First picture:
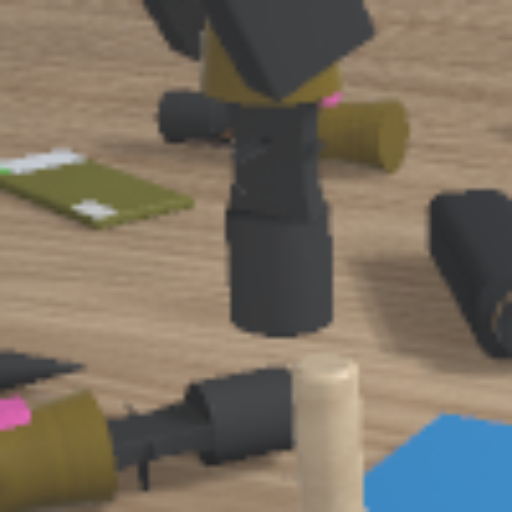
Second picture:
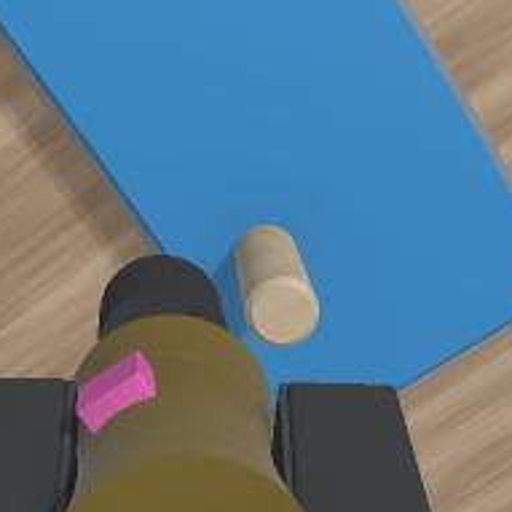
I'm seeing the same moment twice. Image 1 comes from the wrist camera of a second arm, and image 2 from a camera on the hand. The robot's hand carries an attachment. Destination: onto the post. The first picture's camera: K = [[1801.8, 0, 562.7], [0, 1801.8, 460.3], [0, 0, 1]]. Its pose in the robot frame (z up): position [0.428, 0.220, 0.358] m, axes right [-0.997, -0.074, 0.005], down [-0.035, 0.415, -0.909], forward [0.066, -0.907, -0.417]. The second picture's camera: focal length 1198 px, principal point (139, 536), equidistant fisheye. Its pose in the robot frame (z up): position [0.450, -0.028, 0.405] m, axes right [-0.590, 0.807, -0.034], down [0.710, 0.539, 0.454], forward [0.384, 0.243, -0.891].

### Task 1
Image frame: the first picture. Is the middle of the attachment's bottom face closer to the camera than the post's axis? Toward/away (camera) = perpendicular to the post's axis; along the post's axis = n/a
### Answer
no
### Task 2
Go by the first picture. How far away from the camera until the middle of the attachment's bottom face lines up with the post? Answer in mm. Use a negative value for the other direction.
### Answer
-13.2
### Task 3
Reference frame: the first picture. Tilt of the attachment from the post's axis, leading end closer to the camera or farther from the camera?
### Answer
farther
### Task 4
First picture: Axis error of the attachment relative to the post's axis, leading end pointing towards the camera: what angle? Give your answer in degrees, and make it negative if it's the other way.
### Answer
-2.3
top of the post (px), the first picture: (324, 363)
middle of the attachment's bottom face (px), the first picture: (282, 318)
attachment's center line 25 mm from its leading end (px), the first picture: (274, 139)
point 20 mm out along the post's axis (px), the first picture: (316, 215)
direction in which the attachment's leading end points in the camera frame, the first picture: [-0.03, 0.89, 0.45]
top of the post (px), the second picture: (282, 314)
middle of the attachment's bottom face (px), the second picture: (160, 312)
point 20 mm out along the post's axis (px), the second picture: (297, 370)
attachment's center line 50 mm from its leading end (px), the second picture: (177, 498)
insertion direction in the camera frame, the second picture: [0.03, -0.45, 0.89]
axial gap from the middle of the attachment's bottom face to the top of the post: 1.7 mm
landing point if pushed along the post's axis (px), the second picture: (160, 308)
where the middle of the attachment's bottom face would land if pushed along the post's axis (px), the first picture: (283, 330)
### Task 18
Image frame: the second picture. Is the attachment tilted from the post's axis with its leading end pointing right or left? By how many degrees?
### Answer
left, 2.5°
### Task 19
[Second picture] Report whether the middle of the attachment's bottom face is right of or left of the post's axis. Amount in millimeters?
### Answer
left, 13.9 mm
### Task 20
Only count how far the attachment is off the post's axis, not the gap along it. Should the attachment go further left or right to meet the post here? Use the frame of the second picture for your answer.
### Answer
right
